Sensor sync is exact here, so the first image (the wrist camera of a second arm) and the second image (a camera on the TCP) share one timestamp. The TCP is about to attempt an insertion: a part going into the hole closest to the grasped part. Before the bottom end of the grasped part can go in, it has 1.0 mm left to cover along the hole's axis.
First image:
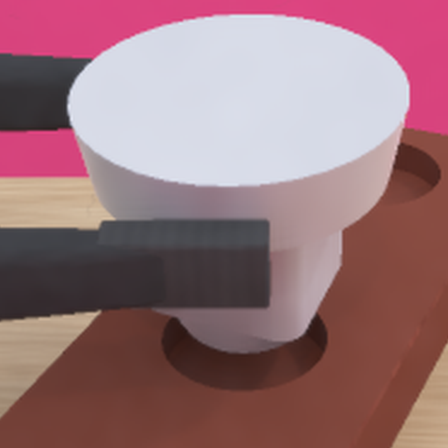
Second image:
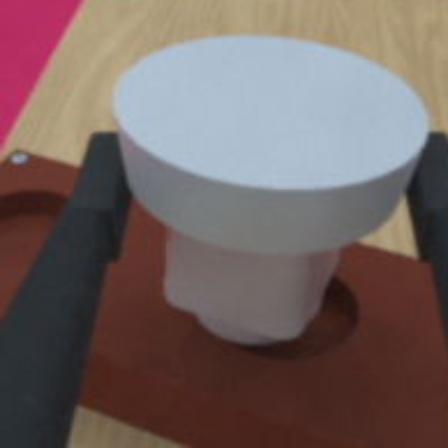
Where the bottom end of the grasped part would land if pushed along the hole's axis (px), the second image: [251, 307]
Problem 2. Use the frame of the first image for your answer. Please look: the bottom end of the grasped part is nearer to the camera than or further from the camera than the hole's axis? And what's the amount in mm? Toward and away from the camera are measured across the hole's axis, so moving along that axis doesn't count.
Further, 7.3 mm
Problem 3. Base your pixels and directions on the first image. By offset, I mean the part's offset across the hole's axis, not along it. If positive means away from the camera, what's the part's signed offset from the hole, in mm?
+7.3 mm
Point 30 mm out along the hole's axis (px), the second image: [290, 190]
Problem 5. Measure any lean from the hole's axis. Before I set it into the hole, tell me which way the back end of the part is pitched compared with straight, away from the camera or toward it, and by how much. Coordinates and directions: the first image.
Toward the camera by 4°
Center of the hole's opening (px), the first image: [244, 336]
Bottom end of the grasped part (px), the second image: [251, 304]
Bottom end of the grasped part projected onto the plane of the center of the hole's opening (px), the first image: [245, 314]
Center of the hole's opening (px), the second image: [285, 308]
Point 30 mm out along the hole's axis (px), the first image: [239, 201]
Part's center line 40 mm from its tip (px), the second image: [267, 141]
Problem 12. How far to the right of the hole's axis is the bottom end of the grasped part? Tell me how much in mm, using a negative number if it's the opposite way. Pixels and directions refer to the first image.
0.4
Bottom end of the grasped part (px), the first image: [245, 309]
